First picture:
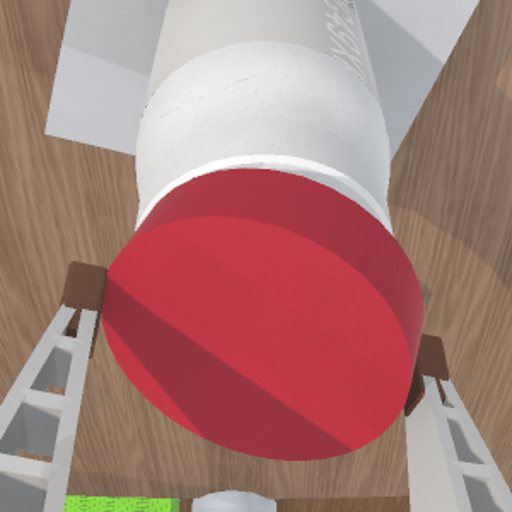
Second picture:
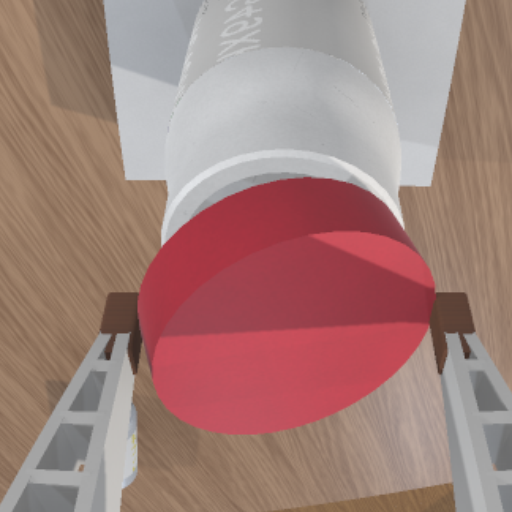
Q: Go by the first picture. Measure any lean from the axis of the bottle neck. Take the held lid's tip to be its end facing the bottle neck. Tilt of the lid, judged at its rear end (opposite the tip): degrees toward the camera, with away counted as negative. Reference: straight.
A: 6.6°
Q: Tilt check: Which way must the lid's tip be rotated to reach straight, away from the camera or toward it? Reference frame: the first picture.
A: The tip must be rotated 6.6° toward the camera.
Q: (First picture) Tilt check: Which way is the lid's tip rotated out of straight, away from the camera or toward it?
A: The tip is rotated 6.6° away from the camera.
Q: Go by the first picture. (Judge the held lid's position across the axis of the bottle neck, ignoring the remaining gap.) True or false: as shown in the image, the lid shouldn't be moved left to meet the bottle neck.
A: False
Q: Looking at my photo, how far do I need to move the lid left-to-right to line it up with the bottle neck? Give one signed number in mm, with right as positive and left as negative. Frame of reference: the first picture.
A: -2 mm
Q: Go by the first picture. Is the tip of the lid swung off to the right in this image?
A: Yes.
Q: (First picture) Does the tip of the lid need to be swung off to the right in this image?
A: No.
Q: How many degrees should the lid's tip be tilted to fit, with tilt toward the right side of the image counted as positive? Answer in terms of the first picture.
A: -16.8°
